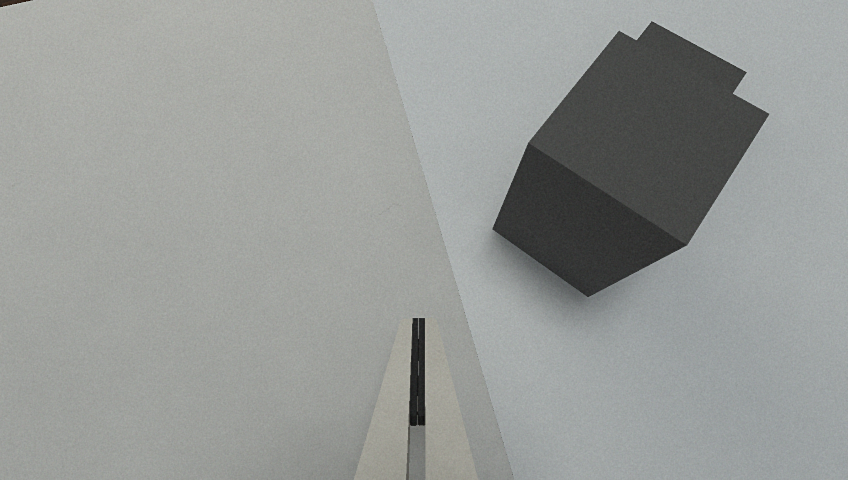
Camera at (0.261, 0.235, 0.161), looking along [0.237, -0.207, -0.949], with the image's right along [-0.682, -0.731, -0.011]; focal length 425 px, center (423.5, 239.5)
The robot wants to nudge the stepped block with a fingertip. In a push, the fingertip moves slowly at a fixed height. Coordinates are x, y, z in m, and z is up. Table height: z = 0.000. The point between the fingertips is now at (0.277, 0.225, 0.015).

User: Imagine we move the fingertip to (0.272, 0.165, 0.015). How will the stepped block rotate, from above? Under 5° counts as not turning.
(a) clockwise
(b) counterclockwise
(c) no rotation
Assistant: c

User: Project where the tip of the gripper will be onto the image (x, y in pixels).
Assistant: (549, 220)

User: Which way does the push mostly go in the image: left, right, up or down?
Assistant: right

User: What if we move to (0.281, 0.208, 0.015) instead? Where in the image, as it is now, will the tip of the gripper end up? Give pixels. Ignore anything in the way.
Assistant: (448, 282)

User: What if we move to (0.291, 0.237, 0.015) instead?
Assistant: (367, 317)
